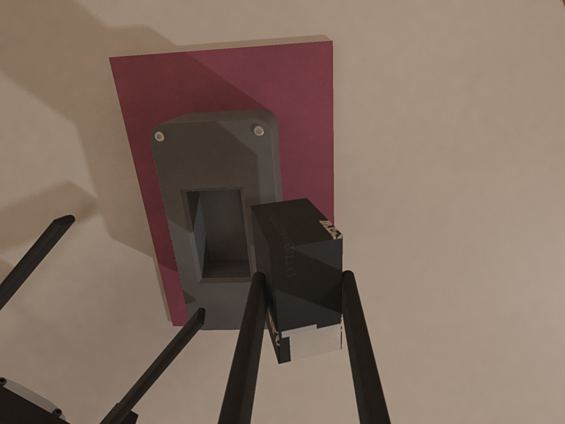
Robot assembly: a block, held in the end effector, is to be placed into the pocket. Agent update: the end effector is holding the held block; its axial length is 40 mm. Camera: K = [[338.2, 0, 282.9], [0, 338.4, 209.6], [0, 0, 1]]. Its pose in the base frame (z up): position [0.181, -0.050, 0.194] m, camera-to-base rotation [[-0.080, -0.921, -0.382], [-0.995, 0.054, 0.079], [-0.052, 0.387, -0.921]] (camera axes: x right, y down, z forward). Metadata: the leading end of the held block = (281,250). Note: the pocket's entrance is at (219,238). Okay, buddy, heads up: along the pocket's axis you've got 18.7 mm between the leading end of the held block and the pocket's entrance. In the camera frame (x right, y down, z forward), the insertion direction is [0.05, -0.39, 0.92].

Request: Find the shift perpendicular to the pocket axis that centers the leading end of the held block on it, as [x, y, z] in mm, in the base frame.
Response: [-1.5, 33.4, 0.0]
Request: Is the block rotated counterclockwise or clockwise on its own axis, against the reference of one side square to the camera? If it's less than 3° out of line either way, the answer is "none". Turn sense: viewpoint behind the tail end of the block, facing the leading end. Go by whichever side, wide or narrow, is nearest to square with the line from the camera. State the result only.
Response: clockwise
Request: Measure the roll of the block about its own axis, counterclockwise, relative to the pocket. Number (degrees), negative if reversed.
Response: -1
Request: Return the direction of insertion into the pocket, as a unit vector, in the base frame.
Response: [0.00, 0.00, -1.00]
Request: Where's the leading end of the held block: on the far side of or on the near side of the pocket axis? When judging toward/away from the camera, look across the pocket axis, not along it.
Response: near side
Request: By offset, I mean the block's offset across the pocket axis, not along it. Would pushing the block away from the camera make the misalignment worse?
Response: No
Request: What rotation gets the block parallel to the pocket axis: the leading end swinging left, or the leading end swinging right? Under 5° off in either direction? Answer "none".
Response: right
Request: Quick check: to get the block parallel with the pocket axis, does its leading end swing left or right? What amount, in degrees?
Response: right, 16°
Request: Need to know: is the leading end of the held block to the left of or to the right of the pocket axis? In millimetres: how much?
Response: right, 30 mm
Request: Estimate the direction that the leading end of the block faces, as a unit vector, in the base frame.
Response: [-0.01, 0.29, -0.96]
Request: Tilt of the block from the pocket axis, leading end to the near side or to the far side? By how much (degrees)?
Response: far side, 7°
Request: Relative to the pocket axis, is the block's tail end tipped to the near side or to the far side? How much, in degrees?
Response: near side, 7°
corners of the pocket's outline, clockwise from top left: (184,193), (239,190), (250,279), (200,280)
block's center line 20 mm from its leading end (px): (293,273)
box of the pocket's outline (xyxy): [184, 190, 250, 280]
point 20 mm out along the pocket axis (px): (209,258)
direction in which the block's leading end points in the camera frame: [-0.24, -0.34, 0.91]
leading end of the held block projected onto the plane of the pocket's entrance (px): (283,232)
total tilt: 17°
